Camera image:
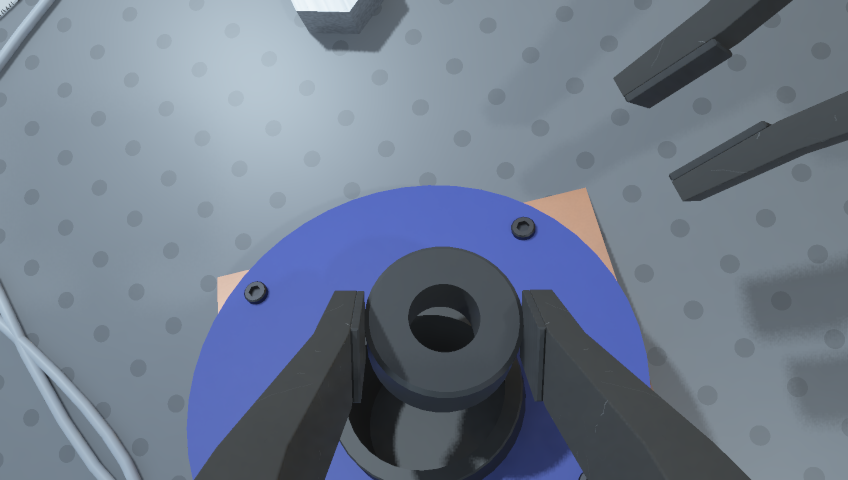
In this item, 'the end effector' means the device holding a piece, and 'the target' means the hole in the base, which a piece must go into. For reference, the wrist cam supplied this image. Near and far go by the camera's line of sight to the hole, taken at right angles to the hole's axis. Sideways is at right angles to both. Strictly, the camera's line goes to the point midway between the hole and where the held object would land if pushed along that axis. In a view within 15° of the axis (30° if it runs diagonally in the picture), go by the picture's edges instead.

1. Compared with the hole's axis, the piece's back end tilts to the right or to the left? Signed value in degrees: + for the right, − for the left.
9

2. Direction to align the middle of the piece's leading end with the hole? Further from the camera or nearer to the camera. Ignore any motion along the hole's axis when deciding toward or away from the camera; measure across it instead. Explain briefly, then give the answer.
Leading end at (441,338), hole at (423,388)
Gap along the axis ≈ 16.7 mm
Pushed straight in, it lands at (452,365)
Its miss has a component of 8.1 px further from the camera
Scale that way ≈ 3.74 px/mm
Offset = 8.1 / 3.74 = 2.2 mm
So: Nearer

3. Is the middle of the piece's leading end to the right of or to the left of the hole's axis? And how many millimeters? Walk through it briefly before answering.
Leading end at (441,338), hole at (423,388)
Gap along the axis ≈ 16.7 mm
Pushed straight in, it lands at (452,365)
Its miss has a component of 36.2 px to the right
Scale that way ≈ 4.03 px/mm
Offset = 36.2 / 4.03 = 9.0 mm
So: Right, 9.0 mm

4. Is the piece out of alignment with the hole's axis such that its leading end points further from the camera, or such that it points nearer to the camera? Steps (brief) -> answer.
Leading end at (441,338)
10 mm back along its center line: (443,324)
If it were straight, that would be at (433,320)
The difference has a component of 7.6 px nearer to the camera
At about 4.07 px/mm, that's 7.6 / 4.07 = 1.9 mm
Its back end leans asin(1.9 / 10) = 11° that way, so its leading end points further from the camera
So: Further
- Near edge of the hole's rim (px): (458,460)
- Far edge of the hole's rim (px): (393,323)
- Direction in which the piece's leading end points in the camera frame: [-0.01, 0.42, 0.91]
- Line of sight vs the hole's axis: 23°
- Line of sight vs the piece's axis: 18°
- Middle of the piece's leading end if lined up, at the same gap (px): (409,363)
